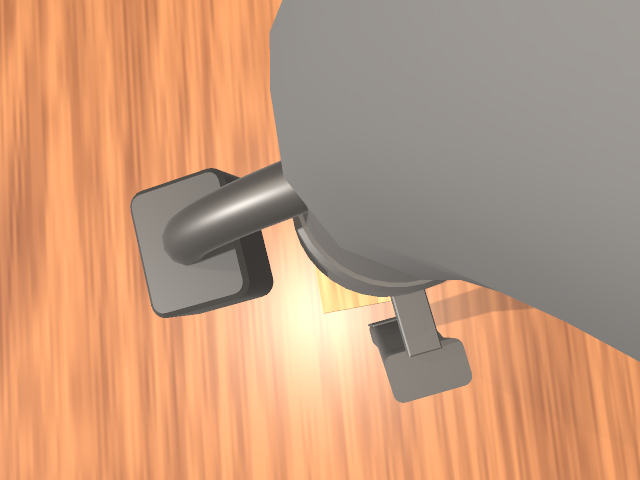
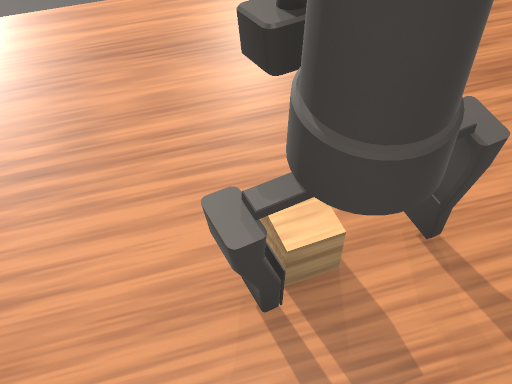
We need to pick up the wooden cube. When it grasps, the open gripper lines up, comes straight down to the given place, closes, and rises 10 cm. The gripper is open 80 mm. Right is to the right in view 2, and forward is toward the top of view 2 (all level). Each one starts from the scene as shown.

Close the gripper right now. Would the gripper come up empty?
No

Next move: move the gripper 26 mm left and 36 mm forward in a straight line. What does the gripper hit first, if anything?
Nothing

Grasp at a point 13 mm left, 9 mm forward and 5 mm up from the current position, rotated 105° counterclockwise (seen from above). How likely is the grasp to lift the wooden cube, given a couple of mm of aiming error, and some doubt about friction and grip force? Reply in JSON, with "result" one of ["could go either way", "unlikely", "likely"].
{"result": "likely"}

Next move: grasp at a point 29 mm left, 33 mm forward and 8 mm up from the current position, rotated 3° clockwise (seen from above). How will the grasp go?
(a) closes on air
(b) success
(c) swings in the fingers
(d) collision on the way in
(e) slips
a

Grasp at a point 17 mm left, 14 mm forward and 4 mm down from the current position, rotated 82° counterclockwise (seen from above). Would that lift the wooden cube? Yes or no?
Yes

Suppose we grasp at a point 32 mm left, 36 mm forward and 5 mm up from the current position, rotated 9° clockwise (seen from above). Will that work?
No

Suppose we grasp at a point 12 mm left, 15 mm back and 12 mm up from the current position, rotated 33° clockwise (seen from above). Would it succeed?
No

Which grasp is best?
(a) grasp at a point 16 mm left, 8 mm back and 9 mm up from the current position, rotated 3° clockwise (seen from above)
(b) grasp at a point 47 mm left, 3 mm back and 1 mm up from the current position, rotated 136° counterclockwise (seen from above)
(a)

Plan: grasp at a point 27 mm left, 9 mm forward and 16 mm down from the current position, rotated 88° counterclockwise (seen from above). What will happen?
A finger hits the table on the way in.
